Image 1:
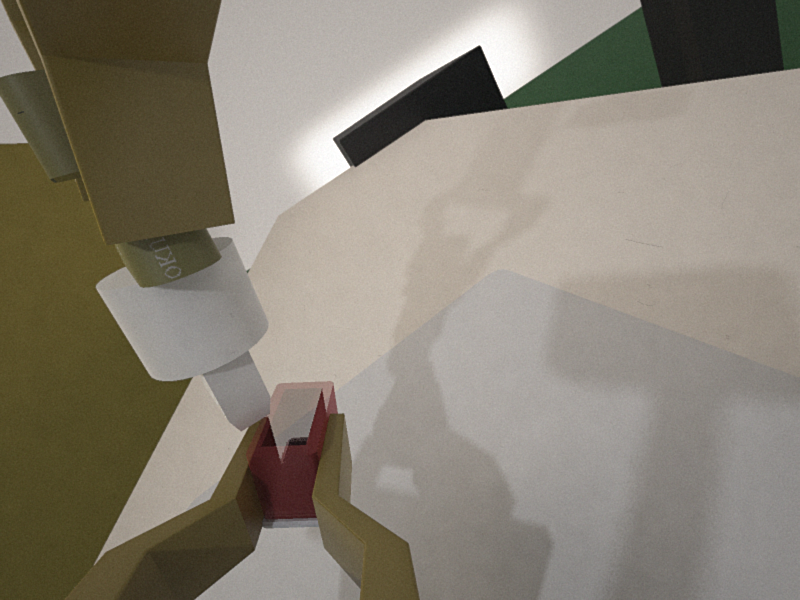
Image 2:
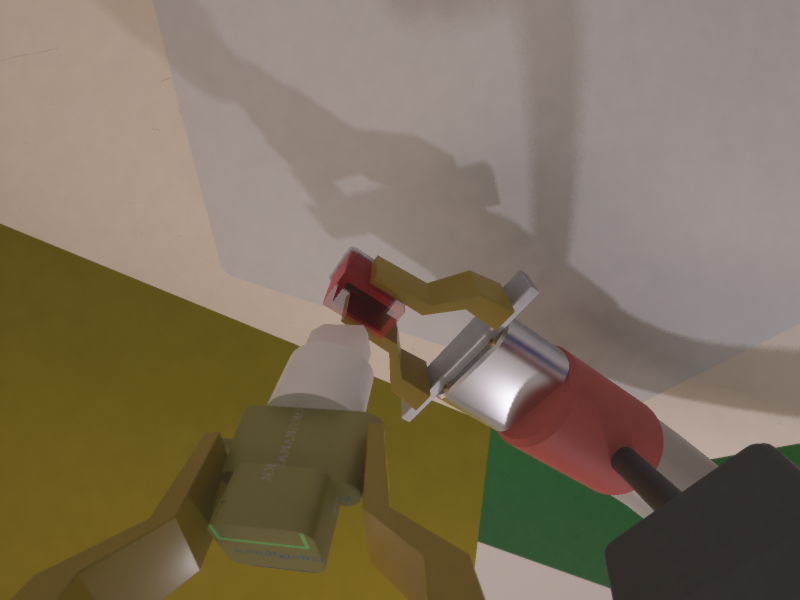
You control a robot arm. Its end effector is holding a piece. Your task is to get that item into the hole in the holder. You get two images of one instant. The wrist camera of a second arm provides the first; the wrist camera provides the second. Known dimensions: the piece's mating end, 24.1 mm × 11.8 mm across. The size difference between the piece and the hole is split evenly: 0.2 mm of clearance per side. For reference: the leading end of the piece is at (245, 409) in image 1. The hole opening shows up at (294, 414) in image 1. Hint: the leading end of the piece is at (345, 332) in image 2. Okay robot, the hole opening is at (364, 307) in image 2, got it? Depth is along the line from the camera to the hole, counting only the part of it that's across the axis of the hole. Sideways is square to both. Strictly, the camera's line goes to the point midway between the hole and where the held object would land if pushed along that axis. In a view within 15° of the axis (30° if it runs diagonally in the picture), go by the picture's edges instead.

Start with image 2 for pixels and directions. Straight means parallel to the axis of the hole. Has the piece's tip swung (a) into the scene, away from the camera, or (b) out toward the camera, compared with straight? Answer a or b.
b

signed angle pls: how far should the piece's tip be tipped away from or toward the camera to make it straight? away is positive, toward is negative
+9.9°

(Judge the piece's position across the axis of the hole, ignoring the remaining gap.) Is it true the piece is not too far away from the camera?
No

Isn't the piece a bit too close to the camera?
No

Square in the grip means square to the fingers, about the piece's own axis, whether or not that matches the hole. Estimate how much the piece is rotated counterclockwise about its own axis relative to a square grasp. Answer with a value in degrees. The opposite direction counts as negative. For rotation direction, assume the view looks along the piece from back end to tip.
0.7

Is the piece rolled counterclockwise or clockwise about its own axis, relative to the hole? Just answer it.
Counterclockwise

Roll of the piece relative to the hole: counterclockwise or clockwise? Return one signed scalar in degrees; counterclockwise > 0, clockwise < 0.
39.5

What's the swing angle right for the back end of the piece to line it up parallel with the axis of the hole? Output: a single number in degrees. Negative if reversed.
4.5

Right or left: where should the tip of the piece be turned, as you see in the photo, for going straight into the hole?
left

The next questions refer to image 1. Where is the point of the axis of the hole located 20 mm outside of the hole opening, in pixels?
(282, 357)

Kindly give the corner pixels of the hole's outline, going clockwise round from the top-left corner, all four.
(284, 389), (322, 387), (305, 445), (260, 446)

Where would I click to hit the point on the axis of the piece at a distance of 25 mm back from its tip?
(208, 338)

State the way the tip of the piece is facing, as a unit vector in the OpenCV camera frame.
[0.24, 0.88, 0.41]

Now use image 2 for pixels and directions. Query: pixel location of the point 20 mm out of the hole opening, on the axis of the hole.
(359, 332)

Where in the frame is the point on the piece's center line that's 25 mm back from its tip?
(330, 374)

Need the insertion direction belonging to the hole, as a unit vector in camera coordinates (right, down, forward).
[0.01, -0.47, 0.88]

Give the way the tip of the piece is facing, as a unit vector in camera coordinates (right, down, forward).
[0.12, -0.59, 0.80]

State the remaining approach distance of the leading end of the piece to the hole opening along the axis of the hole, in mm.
2.2 mm

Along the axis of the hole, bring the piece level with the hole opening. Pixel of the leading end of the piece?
(345, 329)

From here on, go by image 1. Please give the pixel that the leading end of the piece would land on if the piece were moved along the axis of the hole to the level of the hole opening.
(247, 415)

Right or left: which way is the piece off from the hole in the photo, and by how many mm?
Left, 12.7 mm
